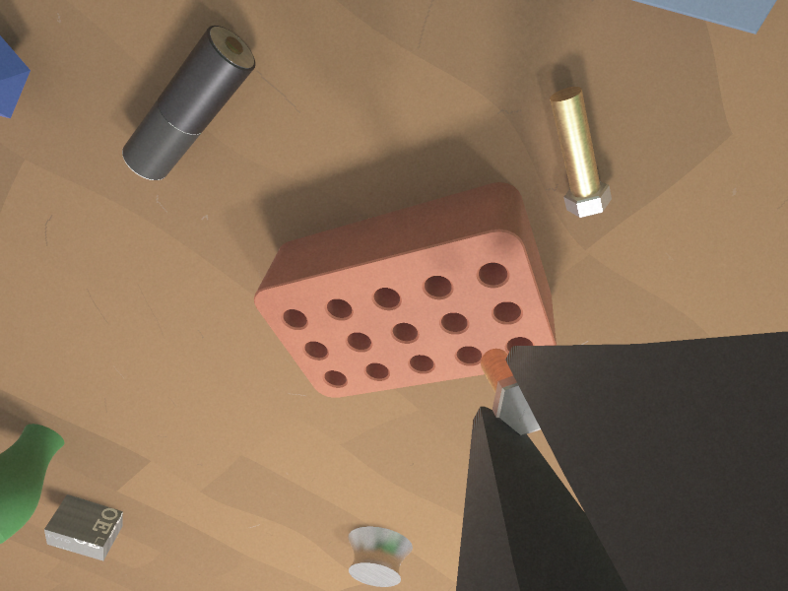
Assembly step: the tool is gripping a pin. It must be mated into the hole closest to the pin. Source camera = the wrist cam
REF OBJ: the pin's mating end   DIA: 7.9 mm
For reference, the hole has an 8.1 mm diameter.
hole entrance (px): (507, 313)
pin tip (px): (495, 363)
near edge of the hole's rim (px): (507, 303)
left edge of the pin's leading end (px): (480, 363)
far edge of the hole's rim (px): (507, 323)
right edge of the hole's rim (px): (521, 313)
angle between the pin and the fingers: 0.0°
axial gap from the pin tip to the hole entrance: 24 mm
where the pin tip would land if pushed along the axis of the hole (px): (496, 303)
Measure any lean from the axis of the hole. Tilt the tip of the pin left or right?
Right
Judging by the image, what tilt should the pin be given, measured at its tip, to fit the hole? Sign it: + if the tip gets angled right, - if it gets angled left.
10.6°
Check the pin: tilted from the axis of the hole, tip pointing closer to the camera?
no
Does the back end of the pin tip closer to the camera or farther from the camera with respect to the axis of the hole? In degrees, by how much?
closer, 32.0°
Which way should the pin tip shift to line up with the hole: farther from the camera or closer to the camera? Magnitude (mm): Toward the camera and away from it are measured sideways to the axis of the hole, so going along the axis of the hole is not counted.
farther, 4 mm
